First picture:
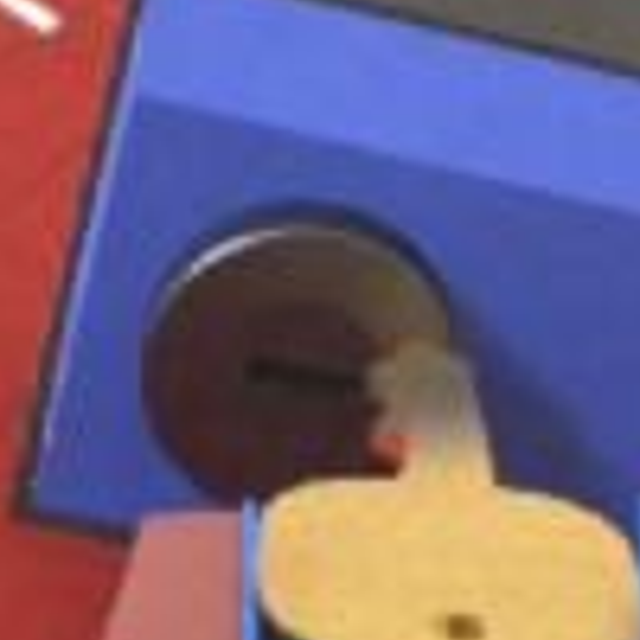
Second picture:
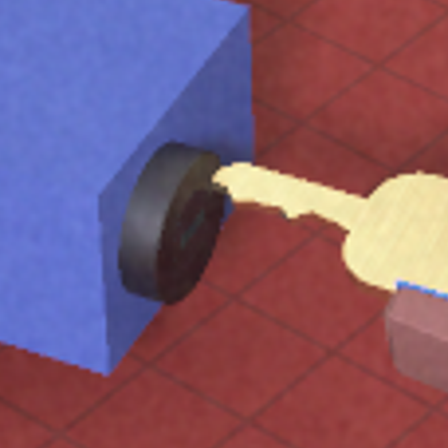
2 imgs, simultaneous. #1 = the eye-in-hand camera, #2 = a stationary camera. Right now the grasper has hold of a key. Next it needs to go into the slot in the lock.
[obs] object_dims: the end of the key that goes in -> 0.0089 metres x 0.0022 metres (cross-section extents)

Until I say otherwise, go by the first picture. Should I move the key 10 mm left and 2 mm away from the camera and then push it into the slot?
Not yet. Turn the key 10° clockwise, as seen from its back end. Then make that move, and push it straight in.
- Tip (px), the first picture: (413, 355)
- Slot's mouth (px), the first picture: (301, 380)
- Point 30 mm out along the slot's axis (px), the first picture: (308, 542)
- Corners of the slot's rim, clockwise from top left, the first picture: (252, 355), (357, 379), (349, 406), (245, 382)
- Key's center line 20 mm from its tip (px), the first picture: (428, 456)
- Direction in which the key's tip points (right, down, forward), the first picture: [0.01, -0.34, 0.94]
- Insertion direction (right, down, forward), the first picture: [0.00, -0.34, 0.94]
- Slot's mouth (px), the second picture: (191, 229)
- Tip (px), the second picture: (215, 179)
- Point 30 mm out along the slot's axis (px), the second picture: (346, 275)
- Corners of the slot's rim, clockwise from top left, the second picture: (203, 207), (203, 219), (180, 250), (179, 238)
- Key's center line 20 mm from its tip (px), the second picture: (317, 209)
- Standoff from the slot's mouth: 0 mm
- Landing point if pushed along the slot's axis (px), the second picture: (213, 178)
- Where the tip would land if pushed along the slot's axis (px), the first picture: (413, 353)
